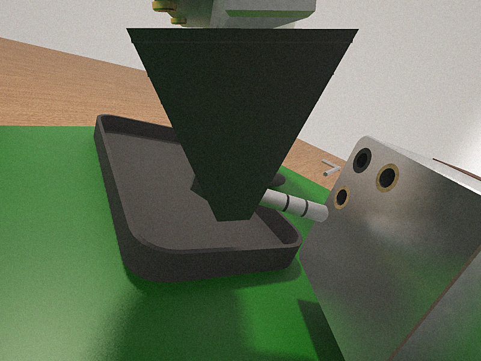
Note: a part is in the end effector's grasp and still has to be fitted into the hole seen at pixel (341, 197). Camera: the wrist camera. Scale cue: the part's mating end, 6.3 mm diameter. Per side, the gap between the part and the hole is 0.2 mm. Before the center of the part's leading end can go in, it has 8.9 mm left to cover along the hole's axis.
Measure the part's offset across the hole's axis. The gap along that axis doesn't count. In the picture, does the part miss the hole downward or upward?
It misses downward in the picture.
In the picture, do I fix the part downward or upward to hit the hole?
Fix it upward in the picture.
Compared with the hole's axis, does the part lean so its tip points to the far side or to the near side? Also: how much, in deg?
0°
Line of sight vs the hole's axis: 57°
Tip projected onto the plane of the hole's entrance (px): [345, 220]
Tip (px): [324, 214]
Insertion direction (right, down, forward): [0.93, 0.27, 0.24]
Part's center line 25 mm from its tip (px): [263, 196]
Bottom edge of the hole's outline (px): [339, 205]
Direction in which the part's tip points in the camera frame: [0.93, 0.27, 0.24]
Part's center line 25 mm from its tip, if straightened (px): [263, 196]
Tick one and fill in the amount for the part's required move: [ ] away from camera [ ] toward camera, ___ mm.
Away from camera, 6 mm
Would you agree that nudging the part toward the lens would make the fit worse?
Yes
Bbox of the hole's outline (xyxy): [336, 189, 346, 205]
